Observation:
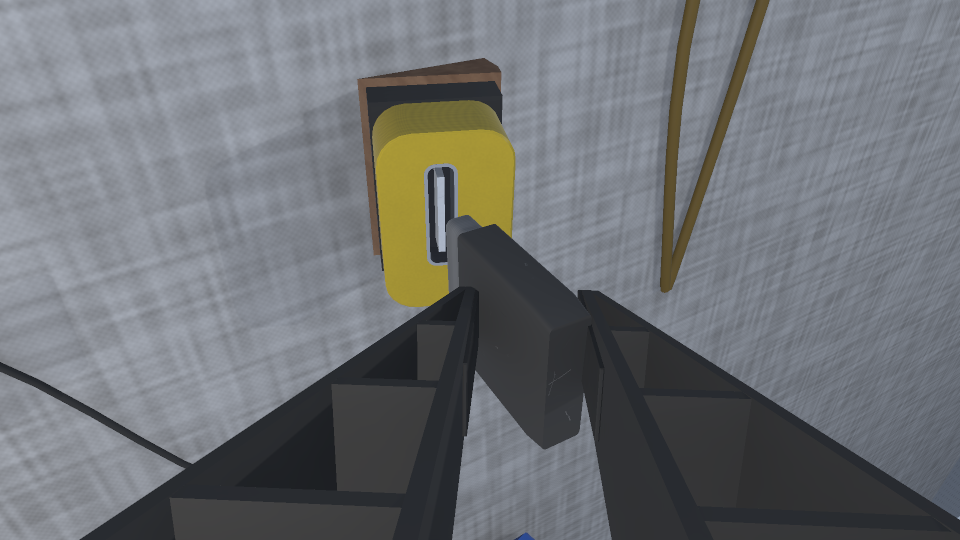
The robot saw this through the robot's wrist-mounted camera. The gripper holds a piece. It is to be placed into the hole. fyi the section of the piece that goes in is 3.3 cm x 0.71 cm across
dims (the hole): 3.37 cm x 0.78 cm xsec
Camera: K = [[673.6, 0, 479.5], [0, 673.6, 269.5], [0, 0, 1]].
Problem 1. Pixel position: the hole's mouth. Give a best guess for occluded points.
[441, 217]
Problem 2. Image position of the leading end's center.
[460, 272]
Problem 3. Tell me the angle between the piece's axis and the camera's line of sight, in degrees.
43
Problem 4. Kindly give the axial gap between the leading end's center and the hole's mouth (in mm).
37.9
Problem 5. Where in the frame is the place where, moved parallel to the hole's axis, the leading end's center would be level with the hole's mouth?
[440, 199]
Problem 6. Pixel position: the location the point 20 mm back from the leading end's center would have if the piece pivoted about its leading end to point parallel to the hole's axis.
[473, 323]
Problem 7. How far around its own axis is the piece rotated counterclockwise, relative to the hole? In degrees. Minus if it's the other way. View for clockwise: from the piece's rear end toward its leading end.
1
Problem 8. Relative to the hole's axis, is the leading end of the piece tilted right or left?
left
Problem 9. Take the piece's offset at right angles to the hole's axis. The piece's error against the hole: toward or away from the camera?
Toward
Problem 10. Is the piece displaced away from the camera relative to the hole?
No
